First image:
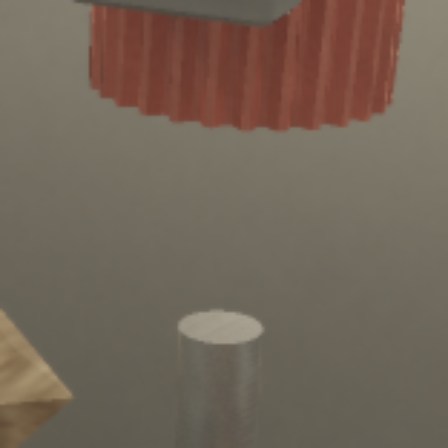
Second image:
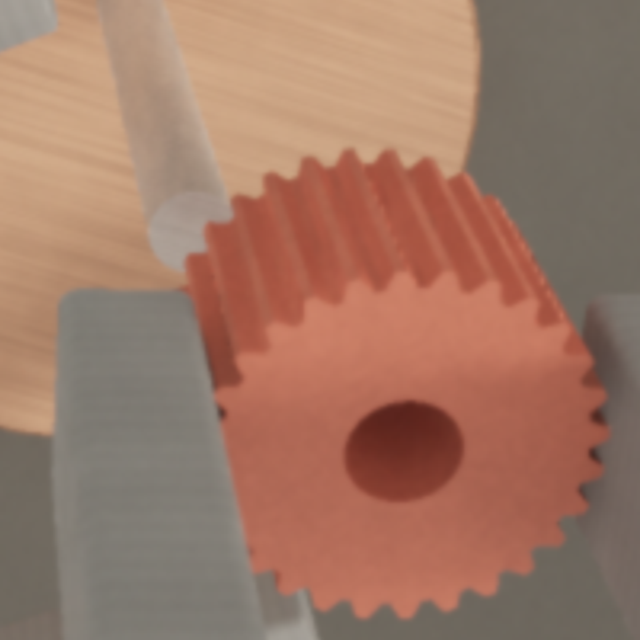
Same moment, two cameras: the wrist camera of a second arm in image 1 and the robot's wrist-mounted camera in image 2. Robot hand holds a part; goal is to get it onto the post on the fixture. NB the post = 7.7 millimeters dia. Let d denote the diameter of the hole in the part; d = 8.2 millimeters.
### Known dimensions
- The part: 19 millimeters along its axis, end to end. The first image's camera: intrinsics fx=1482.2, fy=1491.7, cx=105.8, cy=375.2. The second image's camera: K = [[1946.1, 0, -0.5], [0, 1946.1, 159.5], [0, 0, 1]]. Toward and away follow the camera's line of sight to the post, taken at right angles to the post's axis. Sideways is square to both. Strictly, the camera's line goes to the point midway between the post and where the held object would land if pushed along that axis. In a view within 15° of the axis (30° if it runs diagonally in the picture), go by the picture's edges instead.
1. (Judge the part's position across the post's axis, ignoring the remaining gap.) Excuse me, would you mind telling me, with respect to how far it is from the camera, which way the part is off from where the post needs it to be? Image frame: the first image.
Too far from the camera
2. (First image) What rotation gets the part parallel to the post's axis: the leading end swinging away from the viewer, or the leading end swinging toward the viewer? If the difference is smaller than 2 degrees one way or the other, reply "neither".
neither
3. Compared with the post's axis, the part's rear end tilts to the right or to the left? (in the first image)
right
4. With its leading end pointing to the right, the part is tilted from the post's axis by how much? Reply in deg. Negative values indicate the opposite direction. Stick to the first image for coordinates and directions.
-2.0
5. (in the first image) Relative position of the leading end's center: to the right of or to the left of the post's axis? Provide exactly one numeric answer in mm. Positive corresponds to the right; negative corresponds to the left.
0.6
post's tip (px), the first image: [220, 327]
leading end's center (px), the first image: [239, 87]
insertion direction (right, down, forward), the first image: [-0.01, 0.91, 0.42]
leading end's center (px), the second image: [352, 311]
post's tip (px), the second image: [193, 232]
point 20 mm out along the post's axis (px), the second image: [223, 341]
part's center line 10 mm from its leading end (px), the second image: [377, 379]
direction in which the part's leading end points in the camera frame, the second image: [-0.02, -0.42, 0.91]
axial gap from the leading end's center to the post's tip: 19.5 mm
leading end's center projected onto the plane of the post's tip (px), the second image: [308, 208]
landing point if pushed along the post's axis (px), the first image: [229, 287]
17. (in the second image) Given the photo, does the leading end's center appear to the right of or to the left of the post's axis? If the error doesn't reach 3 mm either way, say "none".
right
